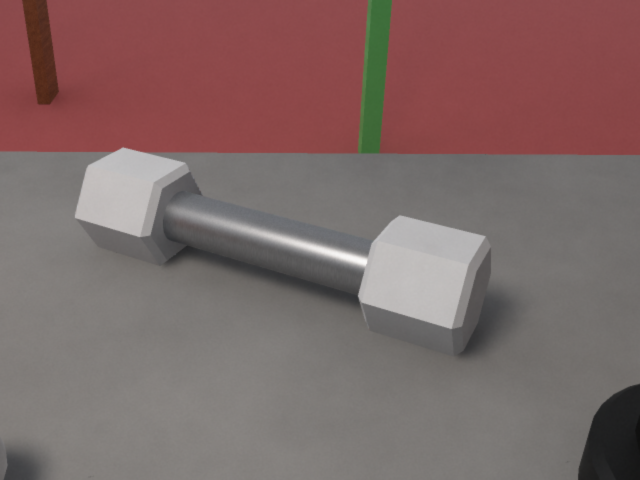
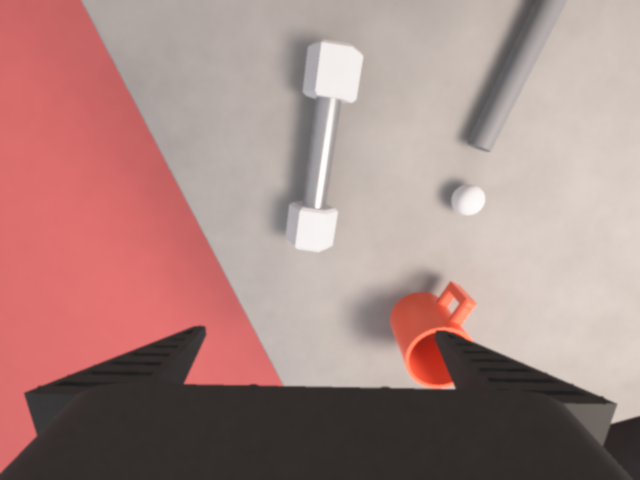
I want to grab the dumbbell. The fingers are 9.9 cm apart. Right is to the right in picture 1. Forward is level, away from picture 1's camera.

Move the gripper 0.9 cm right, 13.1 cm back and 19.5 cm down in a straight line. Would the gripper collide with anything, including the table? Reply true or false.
false
